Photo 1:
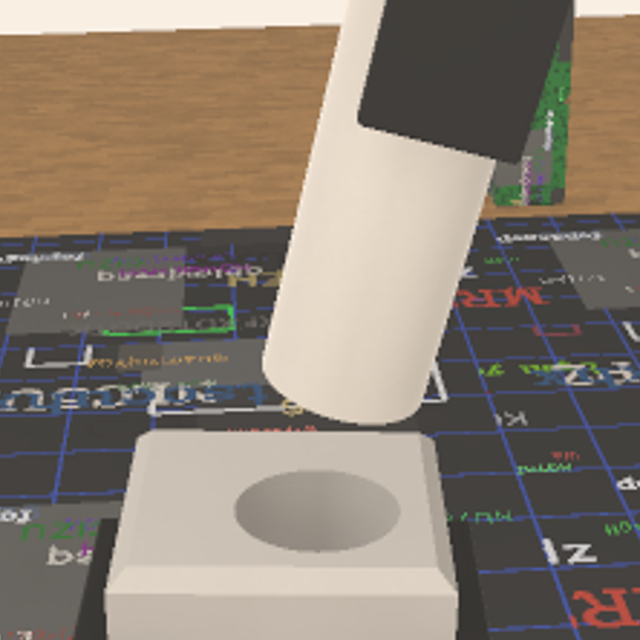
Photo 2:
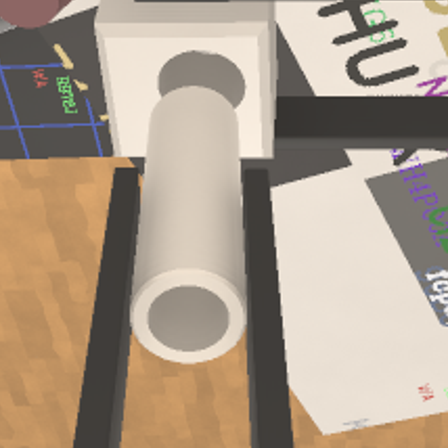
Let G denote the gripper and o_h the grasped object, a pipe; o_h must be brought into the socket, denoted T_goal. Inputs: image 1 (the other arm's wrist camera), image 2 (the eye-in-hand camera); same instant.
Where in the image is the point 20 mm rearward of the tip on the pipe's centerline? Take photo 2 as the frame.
(191, 195)

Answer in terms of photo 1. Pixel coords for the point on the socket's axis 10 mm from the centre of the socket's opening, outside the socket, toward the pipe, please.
(318, 403)

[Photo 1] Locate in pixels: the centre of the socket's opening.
(317, 509)

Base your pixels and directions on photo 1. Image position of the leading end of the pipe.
(342, 378)

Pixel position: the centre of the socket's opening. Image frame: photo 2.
(201, 85)

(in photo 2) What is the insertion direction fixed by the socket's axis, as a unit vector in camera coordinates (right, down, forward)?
[0.07, -0.64, 0.76]

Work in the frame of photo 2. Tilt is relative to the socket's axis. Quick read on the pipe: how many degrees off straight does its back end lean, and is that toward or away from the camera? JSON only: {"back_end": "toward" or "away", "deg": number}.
{"back_end": "toward", "deg": 13}

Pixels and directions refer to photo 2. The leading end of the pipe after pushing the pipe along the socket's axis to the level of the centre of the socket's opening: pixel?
(200, 76)

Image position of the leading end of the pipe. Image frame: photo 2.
(193, 126)

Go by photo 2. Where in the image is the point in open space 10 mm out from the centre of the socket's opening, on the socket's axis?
(196, 126)

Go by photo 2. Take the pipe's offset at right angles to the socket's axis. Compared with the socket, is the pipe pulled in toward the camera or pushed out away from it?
Pulled in

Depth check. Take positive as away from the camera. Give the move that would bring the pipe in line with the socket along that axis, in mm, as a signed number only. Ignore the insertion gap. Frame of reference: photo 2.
+1.9

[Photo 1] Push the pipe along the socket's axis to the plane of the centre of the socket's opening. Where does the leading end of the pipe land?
(340, 509)

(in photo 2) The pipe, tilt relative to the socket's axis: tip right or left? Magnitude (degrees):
3° left

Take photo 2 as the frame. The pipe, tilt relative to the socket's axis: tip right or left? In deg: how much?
3° left
